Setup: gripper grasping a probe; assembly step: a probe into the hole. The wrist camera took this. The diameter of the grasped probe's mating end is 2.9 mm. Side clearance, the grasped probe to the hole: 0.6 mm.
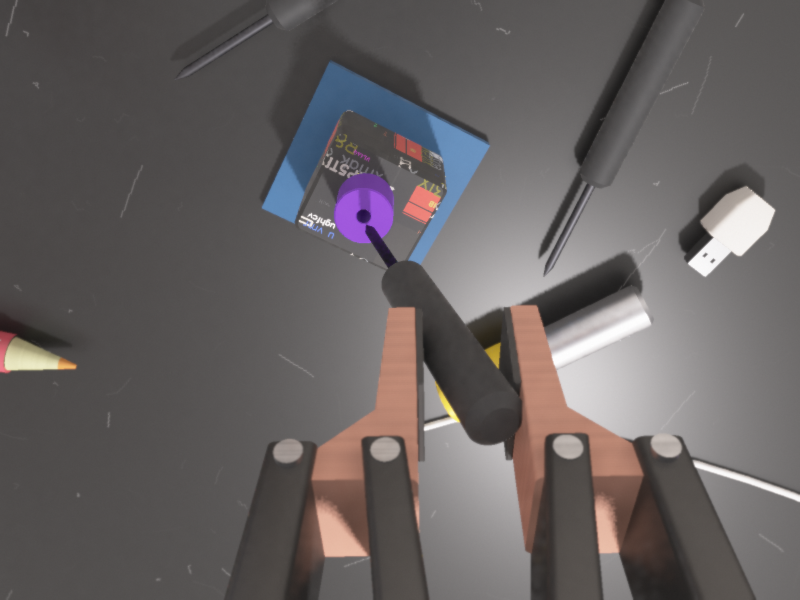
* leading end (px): (366, 225)
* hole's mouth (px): (363, 216)
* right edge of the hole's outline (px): (370, 217)
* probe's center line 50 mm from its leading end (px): (420, 306)
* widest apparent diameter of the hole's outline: 15 px
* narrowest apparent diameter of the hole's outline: 14 px
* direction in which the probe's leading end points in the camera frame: [-0.28, -0.43, 0.86]
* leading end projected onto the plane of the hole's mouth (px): (366, 225)
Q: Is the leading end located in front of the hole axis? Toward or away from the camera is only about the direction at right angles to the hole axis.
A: no
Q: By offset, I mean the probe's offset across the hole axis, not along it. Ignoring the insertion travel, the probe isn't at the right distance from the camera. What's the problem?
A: It's too far from the camera.
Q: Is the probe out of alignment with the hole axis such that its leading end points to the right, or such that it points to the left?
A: left
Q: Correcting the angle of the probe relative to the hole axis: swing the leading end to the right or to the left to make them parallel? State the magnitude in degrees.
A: right, 16°
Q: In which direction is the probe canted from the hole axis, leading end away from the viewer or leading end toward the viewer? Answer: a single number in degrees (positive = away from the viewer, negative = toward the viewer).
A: 3
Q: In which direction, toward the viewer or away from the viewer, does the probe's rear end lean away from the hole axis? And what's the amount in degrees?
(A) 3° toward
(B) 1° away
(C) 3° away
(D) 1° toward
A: A
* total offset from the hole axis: 3 mm
